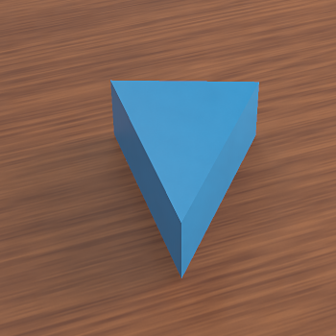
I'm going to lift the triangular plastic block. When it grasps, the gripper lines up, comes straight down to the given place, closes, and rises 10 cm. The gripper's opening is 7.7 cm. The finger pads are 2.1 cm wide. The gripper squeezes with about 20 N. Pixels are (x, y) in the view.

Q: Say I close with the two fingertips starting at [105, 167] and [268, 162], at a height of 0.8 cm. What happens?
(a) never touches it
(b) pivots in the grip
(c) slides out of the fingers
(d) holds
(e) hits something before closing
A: d
